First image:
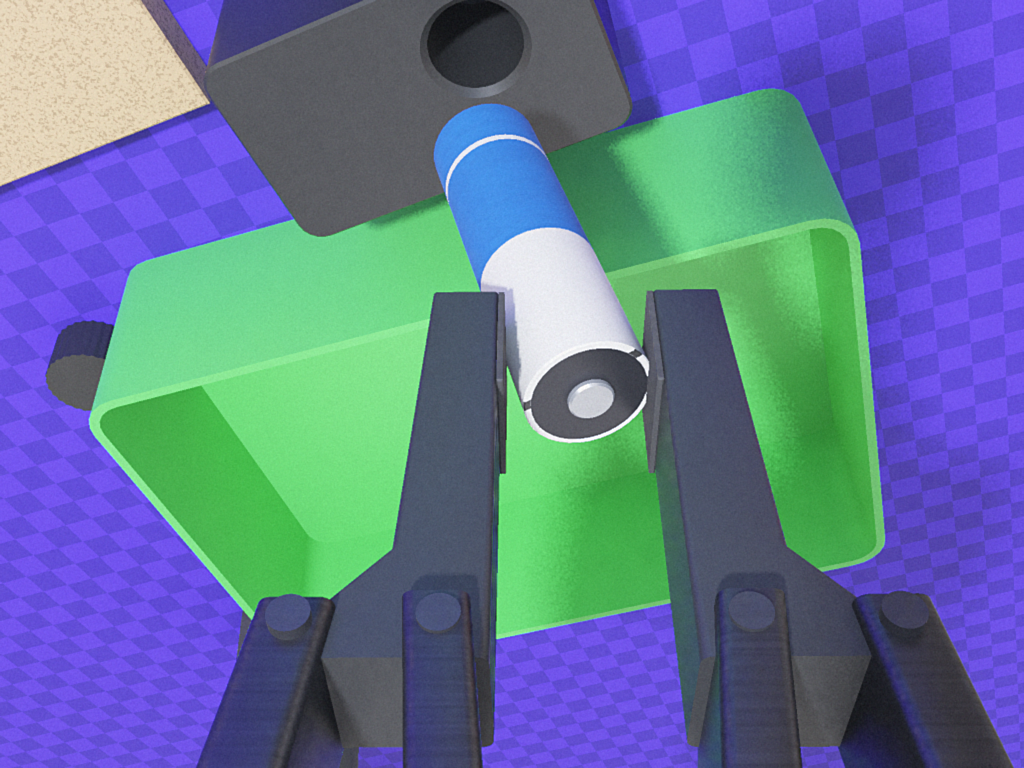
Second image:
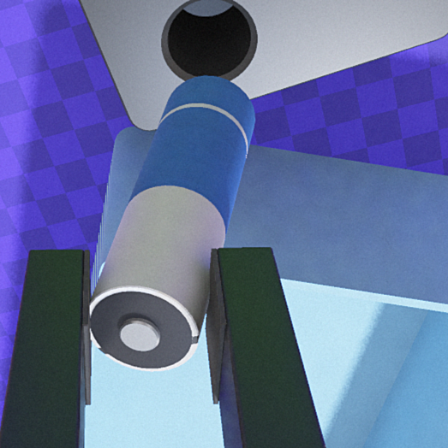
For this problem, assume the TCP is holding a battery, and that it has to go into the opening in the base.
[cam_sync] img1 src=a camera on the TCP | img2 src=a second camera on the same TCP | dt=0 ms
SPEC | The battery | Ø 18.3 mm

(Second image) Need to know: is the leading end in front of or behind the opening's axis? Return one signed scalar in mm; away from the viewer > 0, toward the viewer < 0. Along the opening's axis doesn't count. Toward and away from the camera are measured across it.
-0.2

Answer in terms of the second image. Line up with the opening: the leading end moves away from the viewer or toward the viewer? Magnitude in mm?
away, 0.2 mm
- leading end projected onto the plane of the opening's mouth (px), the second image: (207, 41)

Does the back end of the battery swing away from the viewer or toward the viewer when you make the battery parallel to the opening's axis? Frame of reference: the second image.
toward
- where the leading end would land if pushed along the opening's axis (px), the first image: (477, 49)
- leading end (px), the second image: (210, 115)
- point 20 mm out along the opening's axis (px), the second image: (210, 82)

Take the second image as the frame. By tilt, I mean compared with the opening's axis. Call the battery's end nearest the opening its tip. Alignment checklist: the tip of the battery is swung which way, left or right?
right

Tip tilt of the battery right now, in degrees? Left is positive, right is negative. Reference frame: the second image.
-11°
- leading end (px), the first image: (484, 149)
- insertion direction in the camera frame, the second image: [0.08, -0.66, 0.75]
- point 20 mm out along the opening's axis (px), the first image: (479, 103)
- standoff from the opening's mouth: 34.8 mm
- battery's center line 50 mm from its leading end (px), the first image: (560, 326)
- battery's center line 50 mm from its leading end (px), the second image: (160, 271)
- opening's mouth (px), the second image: (209, 42)
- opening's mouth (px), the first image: (475, 48)
